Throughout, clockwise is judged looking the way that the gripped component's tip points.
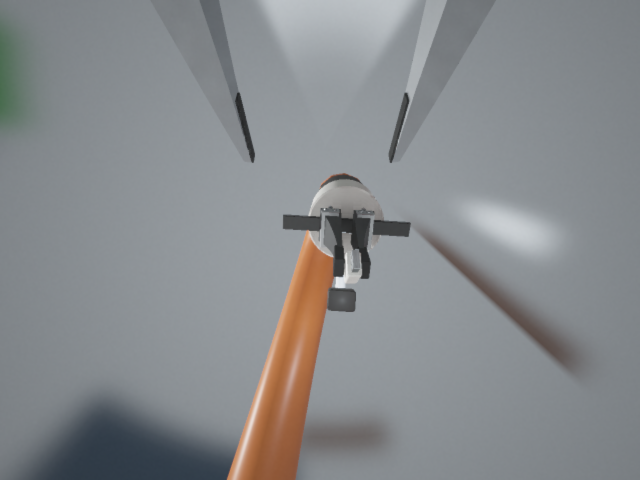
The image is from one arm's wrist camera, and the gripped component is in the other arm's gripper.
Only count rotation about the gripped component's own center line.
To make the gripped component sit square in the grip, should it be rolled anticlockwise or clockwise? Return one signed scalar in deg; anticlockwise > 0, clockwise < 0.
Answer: 6
